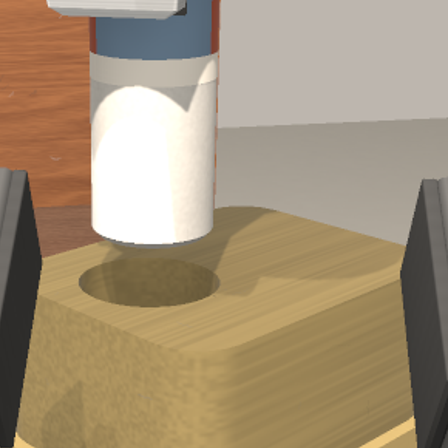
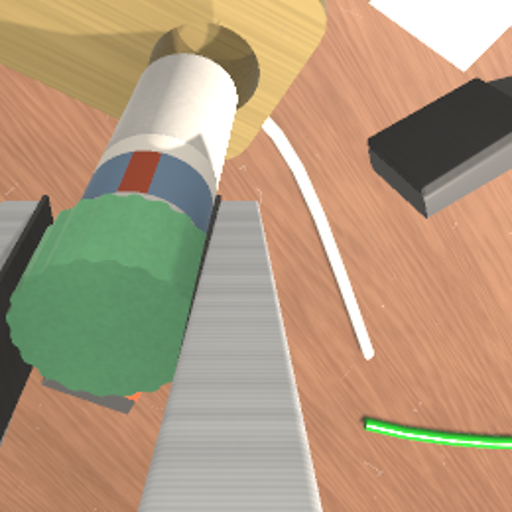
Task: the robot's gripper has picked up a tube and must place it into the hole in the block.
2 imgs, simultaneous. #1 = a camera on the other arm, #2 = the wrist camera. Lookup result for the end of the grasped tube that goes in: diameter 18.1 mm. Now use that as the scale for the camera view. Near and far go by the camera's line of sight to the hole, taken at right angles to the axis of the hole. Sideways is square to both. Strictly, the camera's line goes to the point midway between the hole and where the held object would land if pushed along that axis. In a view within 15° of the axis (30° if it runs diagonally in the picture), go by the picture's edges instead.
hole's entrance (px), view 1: (149, 281)
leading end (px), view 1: (152, 230)
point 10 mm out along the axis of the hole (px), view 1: (149, 217)
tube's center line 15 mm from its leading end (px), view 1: (153, 132)
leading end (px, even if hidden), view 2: (188, 93)
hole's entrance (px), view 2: (204, 71)
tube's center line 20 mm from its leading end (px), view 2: (161, 168)
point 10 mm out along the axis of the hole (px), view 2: (193, 101)
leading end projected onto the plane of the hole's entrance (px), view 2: (196, 70)
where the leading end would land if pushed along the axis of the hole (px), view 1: (152, 277)
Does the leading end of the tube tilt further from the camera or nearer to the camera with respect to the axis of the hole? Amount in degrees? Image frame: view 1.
0°
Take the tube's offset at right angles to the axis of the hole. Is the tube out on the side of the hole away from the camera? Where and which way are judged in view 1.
Yes
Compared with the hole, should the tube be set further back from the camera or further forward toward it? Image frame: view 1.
Further forward
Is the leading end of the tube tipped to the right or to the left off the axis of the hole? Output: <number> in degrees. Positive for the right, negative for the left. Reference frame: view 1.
0
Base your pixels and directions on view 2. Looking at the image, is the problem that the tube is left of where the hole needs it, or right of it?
It's left of it.
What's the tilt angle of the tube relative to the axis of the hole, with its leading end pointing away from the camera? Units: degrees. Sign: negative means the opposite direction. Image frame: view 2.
0
